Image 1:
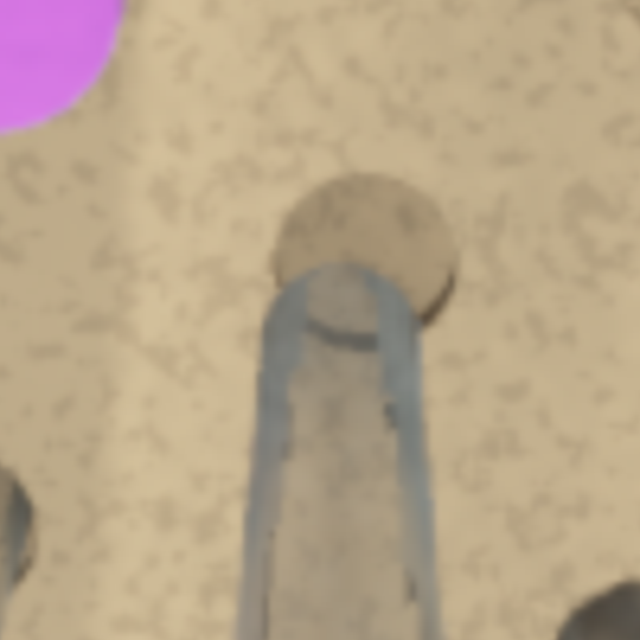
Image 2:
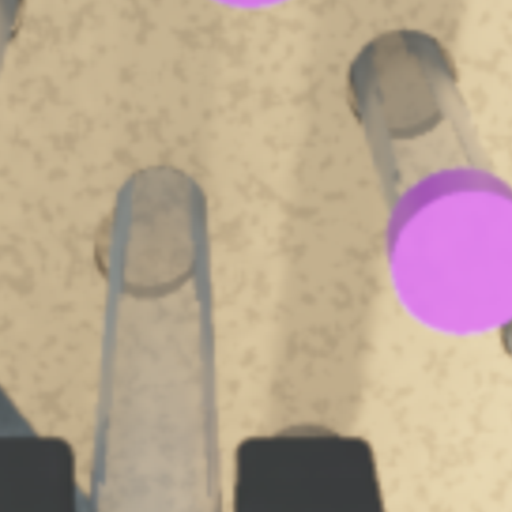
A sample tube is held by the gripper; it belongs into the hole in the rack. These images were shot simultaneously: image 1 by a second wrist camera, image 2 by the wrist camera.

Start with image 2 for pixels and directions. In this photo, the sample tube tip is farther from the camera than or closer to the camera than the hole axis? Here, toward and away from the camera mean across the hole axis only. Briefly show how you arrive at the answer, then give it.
Image 2: leading end at (160, 209), hole at (146, 249)
Image 1: leading end at (340, 337), hole at (365, 262)
Let g be the gap along the axis, d the offset away from image 2's camera, and s the offset to the right in image 2
s ≈ 1.3 mm
In image 2 it looks -4.0 mm out along the axis: 0.34 g + 0.94 d - 0.01 s = -4.0
In image 1 it looks 4.4 mm out along the axis: 0.26 g - 0.96 d - 0.06 s = 4.4
Solving: g = 0.7 mm, d = -4.5 mm
So: Closer

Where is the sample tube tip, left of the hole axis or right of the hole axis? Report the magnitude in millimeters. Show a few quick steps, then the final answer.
Leading end at (160, 209), hole at (146, 249)
Gap along the axis ≈ 0.6 mm
Pushed straight in, it lands at (160, 207)
Its miss has a component of 12.8 px right
Scale that way ≈ 9.95 px/mm
Offset = 12.8 / 9.95 = 1.3 mm
So: Right, 1.3 mm

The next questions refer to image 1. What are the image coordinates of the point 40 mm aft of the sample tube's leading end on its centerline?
(339, 579)

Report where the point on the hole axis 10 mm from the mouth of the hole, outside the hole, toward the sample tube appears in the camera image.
(366, 309)

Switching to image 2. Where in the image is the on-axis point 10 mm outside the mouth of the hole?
(145, 284)

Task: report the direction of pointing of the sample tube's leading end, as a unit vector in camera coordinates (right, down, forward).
[0.00, -0.48, 0.88]

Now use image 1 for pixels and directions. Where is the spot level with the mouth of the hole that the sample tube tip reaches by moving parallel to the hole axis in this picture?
(340, 334)

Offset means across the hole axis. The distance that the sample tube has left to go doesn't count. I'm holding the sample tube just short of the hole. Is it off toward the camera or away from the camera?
It's off away from the camera.

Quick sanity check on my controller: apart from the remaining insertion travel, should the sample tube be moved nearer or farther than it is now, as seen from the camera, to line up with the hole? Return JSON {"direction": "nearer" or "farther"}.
{"direction": "nearer"}
